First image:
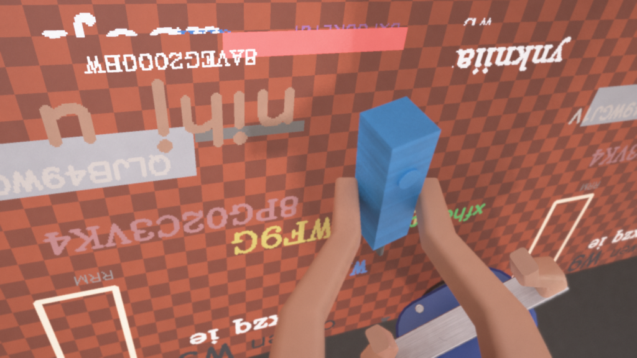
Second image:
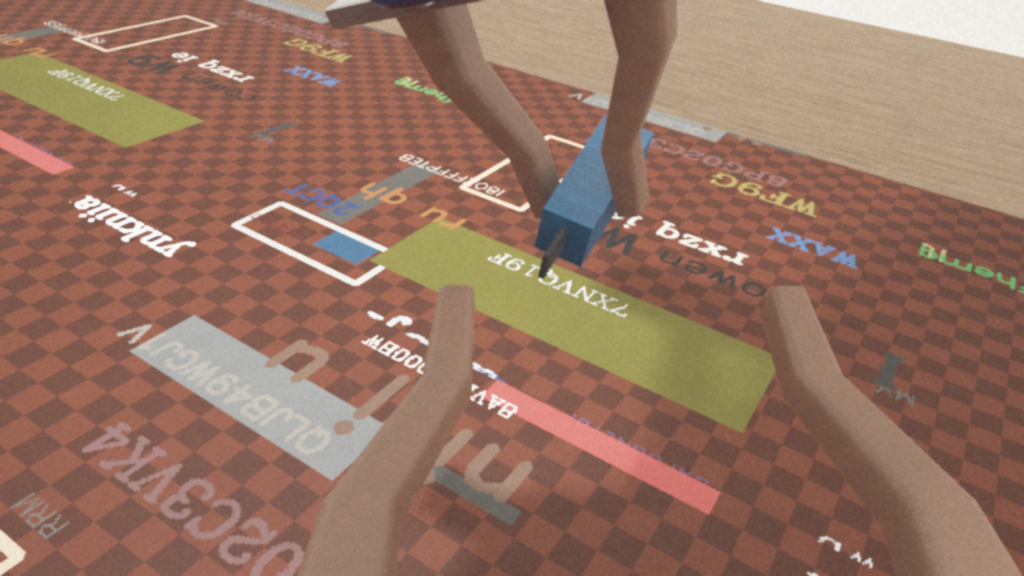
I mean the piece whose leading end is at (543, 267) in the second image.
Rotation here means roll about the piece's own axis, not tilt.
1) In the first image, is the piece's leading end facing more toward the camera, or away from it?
away

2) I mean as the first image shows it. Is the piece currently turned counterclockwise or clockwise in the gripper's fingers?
counterclockwise

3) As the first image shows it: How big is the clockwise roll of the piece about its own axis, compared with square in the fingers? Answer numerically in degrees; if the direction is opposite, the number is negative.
-28

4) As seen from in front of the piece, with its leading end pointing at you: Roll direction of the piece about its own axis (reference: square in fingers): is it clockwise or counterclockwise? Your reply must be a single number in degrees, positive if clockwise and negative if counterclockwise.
+28

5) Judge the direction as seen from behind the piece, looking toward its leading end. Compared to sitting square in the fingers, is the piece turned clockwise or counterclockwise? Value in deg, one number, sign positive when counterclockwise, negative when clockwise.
+28
